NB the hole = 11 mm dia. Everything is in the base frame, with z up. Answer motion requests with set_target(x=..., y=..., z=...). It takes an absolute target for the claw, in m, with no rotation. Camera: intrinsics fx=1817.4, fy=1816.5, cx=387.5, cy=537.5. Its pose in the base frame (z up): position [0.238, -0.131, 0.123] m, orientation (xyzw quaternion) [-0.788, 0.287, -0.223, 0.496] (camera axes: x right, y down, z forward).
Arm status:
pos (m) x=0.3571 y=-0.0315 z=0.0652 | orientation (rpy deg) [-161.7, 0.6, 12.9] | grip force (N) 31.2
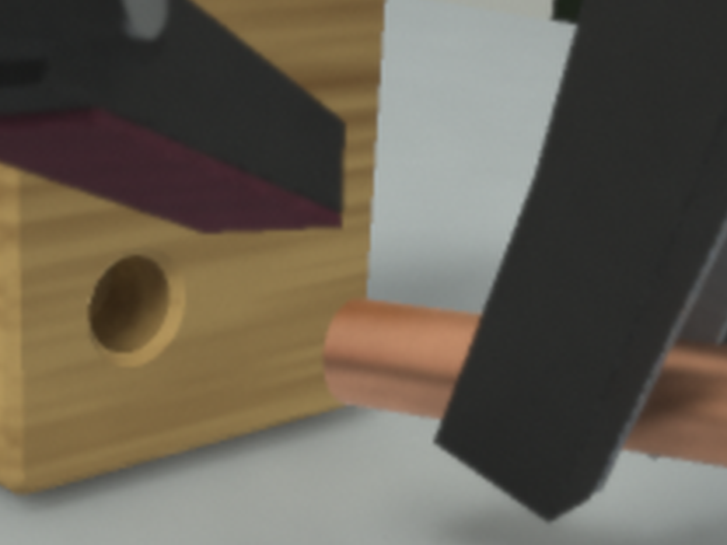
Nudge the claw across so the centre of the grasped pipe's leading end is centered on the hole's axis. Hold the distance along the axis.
set_target(x=0.3558, y=-0.0316, z=0.0614)
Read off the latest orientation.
[-161.7, 0.6, 12.9]
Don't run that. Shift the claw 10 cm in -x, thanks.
set_target(x=0.2571, y=-0.0315, z=0.0652)
